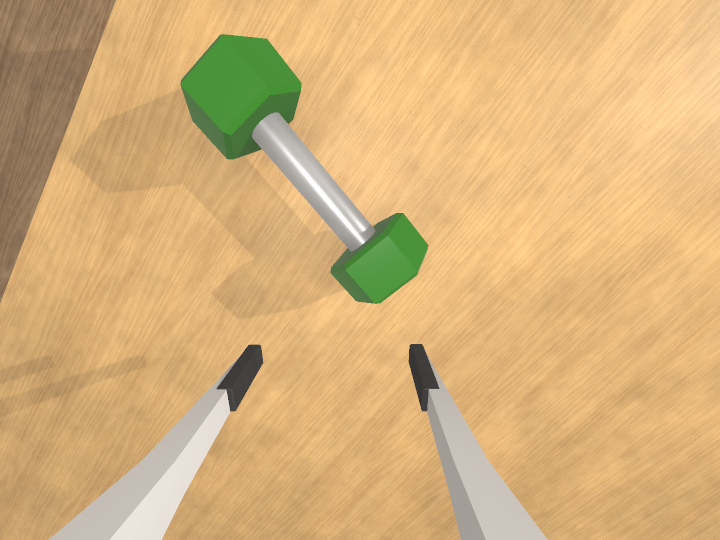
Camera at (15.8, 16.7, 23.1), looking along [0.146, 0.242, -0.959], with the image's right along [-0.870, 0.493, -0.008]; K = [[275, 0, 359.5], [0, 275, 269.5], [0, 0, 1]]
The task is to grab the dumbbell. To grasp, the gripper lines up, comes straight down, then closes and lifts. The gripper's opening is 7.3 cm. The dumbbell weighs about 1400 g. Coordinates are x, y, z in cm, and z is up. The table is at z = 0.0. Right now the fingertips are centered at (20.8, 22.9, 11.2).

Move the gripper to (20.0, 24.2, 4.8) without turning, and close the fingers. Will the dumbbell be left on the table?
Yes

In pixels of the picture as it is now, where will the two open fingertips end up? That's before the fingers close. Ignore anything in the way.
(311, 312) and (411, 311)

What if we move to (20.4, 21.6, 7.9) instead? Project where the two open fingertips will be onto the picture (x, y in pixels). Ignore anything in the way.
(274, 303) and (396, 302)

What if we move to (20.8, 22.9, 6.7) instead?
(286, 314) and (397, 313)
